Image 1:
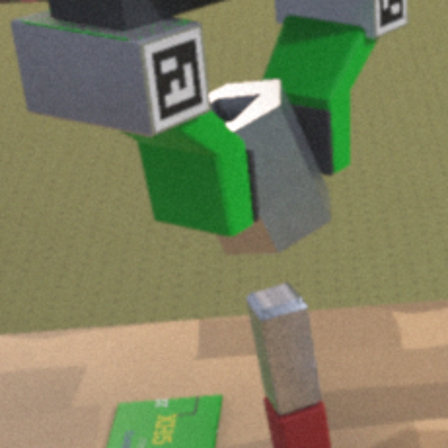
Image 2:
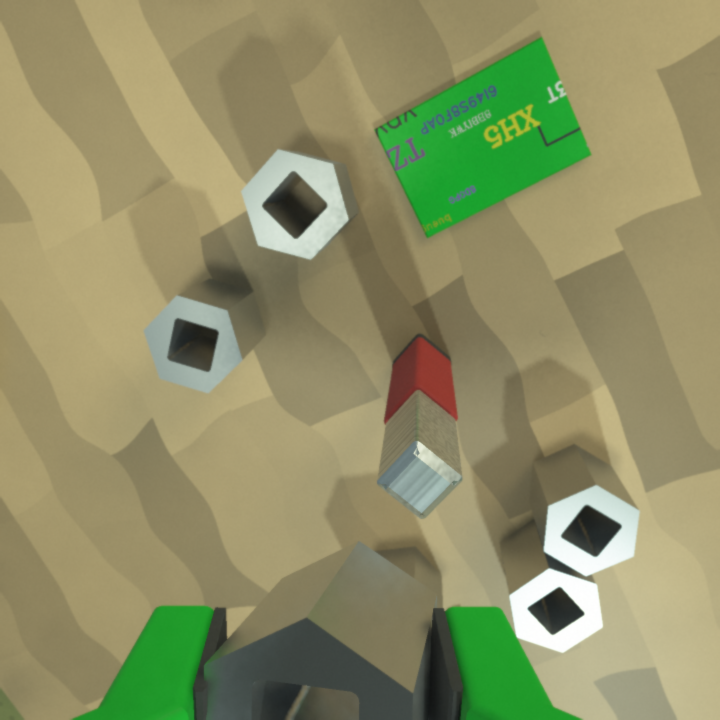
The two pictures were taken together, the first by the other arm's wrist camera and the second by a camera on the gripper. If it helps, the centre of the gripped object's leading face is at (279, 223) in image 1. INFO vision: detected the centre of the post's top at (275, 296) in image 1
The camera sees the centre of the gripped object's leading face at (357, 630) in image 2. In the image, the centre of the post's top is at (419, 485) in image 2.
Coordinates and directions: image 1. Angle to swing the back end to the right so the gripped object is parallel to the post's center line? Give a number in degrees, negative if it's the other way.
+14.9

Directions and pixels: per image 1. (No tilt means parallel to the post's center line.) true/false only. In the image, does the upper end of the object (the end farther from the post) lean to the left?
true

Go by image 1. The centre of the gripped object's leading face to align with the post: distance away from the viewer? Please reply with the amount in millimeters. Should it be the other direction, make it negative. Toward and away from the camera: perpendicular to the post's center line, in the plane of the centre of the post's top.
+14

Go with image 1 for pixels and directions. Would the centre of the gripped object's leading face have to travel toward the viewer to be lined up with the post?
No

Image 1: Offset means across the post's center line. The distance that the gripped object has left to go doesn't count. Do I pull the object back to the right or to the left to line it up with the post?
left

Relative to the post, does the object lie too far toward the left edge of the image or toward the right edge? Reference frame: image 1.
It lies too far toward the right edge.

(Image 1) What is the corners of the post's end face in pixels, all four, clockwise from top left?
(249, 292), (287, 281), (301, 299), (263, 311)

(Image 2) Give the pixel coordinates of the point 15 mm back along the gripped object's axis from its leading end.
(334, 675)

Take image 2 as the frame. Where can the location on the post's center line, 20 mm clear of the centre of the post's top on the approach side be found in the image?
(418, 538)

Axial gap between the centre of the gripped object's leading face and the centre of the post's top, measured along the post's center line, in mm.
29 mm

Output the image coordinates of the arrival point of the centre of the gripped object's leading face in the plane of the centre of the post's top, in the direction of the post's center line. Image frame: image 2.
(371, 534)

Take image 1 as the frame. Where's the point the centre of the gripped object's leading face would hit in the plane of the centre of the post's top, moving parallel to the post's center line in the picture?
(296, 324)

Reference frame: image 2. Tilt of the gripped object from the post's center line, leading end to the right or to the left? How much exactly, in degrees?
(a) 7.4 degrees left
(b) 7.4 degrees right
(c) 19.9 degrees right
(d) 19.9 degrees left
b

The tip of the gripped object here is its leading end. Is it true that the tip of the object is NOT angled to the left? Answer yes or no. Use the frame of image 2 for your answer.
yes
